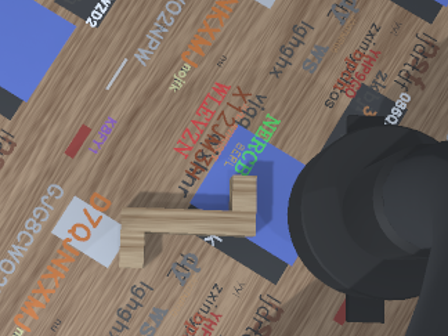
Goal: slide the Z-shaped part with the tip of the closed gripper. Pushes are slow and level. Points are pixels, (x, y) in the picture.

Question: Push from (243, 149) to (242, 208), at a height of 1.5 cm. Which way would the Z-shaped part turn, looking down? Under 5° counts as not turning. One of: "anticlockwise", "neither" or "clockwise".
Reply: clockwise
